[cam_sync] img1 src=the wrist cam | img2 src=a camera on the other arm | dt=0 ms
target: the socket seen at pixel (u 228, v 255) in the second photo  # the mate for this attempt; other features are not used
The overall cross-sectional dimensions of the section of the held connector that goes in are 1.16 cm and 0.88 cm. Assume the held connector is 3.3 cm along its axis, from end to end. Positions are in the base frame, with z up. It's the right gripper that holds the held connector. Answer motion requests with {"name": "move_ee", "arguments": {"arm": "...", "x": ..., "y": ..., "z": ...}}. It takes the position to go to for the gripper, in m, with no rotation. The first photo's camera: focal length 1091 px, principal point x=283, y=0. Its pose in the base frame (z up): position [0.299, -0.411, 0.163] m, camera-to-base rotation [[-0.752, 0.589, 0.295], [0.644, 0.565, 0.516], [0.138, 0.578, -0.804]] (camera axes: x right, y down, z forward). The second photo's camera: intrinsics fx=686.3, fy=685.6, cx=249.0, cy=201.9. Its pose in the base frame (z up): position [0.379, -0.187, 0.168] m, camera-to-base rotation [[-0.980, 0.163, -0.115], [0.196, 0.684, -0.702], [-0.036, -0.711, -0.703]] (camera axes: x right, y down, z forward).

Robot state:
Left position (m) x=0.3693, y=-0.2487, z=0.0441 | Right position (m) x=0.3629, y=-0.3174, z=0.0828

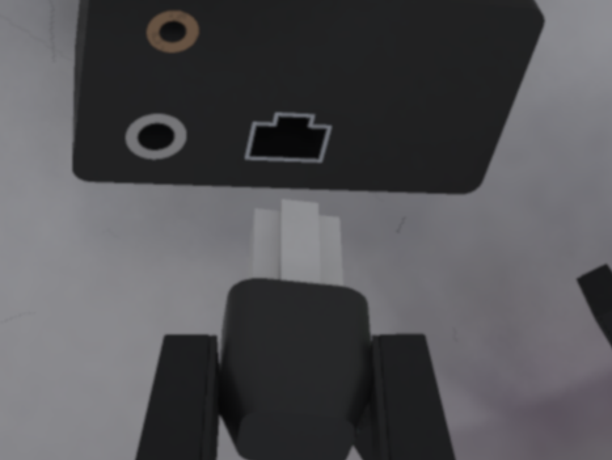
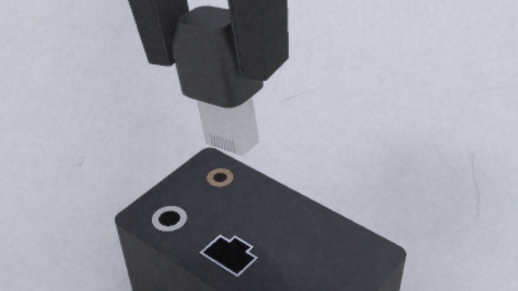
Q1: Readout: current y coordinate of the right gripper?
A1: -0.3174
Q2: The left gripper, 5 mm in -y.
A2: {"name": "move_ee", "arguments": {"arm": "left", "x": 0.3693, "y": -0.2537, "z": 0.0441}}
